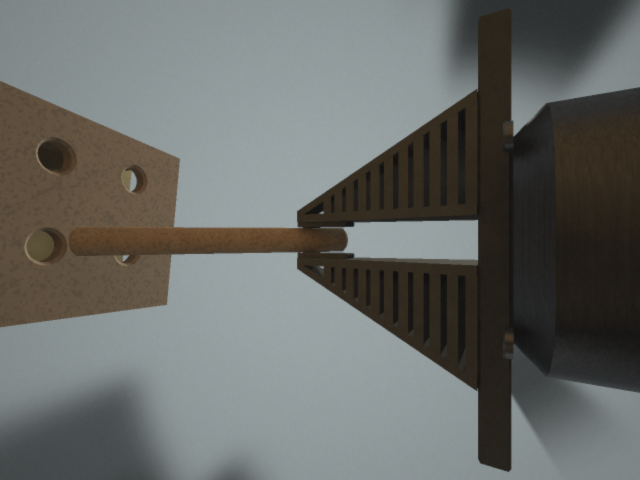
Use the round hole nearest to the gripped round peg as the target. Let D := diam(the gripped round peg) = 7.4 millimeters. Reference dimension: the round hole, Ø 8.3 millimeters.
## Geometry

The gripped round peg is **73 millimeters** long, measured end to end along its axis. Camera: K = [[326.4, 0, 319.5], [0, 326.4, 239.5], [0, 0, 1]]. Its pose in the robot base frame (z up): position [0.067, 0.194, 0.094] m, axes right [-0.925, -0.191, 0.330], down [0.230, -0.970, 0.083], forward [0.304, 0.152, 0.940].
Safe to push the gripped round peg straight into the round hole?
Not yet. Swing the gripped round peg's tail end 4° toward the bottom of the picture and 36° to the near side, pivoting on its tip. Move the gripped round peg 0.002 m toward the bottom of the picture. Then push it straight in.
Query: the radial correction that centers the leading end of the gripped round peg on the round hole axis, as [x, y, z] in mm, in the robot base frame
[0.4, -1.6, 0.1]
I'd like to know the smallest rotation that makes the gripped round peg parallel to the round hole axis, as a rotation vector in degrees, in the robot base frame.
[9, -35, 5]
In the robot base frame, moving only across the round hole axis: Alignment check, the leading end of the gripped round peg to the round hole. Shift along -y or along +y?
-y
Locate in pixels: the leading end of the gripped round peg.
(73, 241)
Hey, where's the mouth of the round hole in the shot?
(47, 246)
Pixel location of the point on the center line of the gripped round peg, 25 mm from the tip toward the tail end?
(180, 240)
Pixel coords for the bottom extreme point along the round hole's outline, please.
(45, 262)
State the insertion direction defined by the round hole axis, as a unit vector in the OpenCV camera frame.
[-0.94, -0.03, 0.33]
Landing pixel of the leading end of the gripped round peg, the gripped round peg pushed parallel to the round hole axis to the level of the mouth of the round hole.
(47, 240)
